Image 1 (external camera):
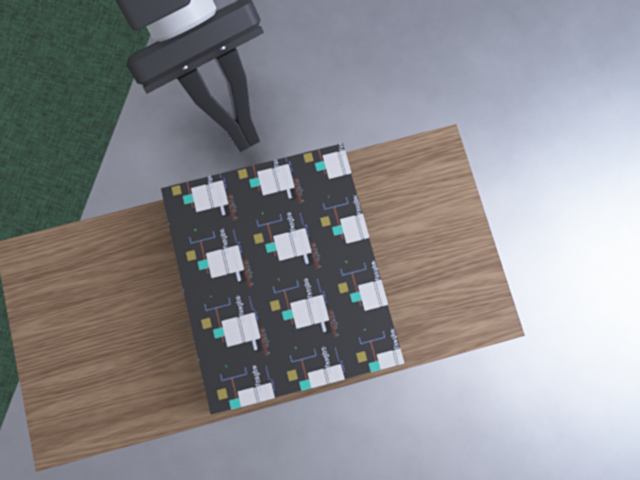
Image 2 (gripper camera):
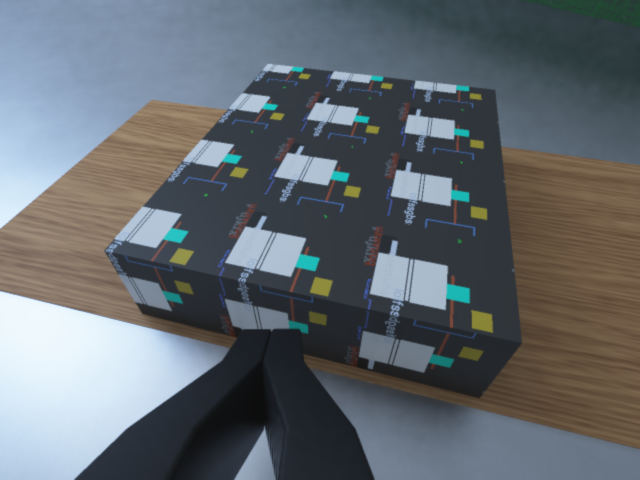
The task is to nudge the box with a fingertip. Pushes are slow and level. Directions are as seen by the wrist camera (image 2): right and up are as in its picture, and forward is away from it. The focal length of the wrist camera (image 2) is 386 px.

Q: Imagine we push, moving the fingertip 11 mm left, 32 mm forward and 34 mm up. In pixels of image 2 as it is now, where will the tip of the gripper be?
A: (256, 258)

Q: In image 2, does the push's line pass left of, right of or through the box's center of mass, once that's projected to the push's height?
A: Left of it

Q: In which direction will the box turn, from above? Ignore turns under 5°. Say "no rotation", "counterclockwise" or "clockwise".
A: clockwise

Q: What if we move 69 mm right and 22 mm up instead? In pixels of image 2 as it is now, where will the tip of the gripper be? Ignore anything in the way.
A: (471, 297)

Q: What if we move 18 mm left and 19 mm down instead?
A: (220, 413)

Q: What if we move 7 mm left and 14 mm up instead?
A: (251, 320)
